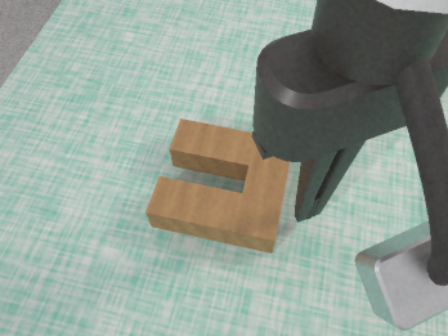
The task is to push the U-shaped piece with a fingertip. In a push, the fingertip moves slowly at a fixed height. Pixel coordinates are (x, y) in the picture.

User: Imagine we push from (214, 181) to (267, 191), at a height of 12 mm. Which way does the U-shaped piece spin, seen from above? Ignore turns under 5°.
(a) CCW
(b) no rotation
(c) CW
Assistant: b
